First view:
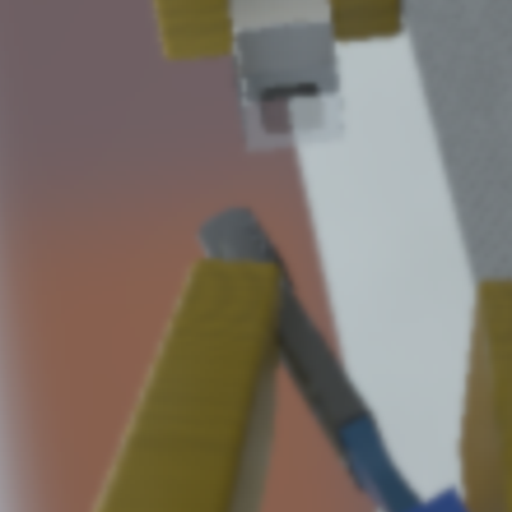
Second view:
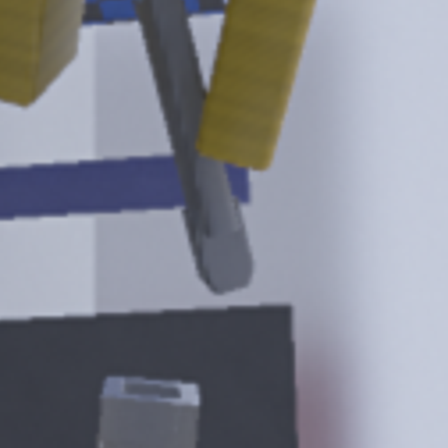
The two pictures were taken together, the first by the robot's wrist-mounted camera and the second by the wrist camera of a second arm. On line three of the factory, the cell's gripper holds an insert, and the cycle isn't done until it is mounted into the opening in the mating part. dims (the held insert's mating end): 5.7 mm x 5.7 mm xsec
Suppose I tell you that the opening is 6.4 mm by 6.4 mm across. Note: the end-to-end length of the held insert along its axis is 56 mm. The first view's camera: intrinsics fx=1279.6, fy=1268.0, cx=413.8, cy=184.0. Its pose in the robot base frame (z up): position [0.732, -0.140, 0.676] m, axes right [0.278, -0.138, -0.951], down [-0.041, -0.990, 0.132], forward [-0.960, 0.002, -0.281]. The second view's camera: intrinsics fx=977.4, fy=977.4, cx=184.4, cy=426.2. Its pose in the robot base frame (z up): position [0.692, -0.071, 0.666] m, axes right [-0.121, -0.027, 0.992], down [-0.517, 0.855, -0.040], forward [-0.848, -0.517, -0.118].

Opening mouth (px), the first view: (291, 108)
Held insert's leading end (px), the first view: (223, 226)
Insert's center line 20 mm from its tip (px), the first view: (308, 361)
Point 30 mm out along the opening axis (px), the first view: (312, 331)
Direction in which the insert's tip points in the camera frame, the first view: [-0.47, -0.58, 0.67]
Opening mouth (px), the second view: (151, 389)
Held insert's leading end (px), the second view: (230, 289)
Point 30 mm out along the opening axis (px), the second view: (178, 105)
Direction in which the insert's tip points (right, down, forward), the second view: [0.26, 0.92, 0.28]
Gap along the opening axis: 11.4 mm
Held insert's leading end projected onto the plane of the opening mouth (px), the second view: (219, 387)
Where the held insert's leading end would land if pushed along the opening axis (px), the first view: (221, 150)

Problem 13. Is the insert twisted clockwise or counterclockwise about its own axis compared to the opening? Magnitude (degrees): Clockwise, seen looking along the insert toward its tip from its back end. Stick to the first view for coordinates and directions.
8.9° counterclockwise

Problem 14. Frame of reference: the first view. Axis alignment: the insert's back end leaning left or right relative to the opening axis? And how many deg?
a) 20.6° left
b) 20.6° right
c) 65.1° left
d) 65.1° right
b

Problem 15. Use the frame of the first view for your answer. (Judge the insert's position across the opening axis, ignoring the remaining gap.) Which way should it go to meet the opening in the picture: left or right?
Right

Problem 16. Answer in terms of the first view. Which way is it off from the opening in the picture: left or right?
Left

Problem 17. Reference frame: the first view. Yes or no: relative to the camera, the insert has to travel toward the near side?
Yes

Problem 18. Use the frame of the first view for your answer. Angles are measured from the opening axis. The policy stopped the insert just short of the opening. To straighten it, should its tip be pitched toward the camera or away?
Its tip should be pitched toward the camera.

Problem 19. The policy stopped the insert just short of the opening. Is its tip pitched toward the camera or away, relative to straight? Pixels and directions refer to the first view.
Its tip is pitched away from the camera.
